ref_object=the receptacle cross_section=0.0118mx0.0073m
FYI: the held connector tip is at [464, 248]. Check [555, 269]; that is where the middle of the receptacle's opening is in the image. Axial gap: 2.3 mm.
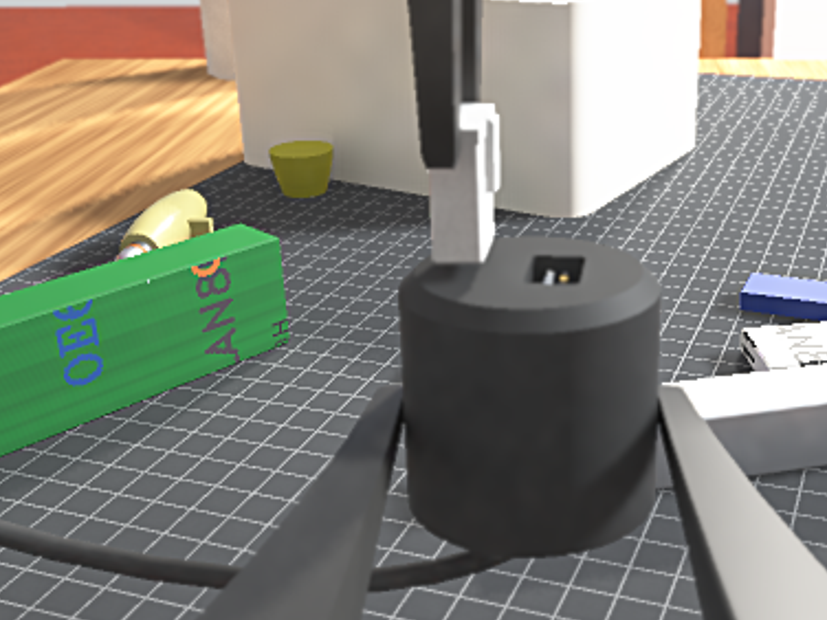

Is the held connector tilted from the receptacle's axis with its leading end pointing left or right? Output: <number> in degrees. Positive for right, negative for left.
0

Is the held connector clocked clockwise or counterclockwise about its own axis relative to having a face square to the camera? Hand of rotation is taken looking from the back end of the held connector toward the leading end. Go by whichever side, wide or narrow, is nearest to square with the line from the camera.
Clockwise

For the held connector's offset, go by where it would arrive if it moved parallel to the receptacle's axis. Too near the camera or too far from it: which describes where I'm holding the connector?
Too far from it.

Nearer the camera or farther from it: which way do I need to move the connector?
Nearer the camera.

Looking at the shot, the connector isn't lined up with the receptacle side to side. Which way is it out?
Left

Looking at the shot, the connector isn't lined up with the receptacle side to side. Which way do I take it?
Right

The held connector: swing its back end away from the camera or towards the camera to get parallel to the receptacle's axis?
Away

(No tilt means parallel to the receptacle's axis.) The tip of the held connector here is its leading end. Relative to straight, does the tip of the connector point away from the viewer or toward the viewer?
away

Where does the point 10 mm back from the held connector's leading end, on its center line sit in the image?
[461, 175]

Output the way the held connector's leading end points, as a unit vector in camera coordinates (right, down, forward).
[0.02, 0.94, 0.35]

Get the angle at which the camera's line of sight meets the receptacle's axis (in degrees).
72°

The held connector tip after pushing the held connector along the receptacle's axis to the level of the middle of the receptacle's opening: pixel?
[464, 265]

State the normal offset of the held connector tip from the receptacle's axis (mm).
12.1 mm
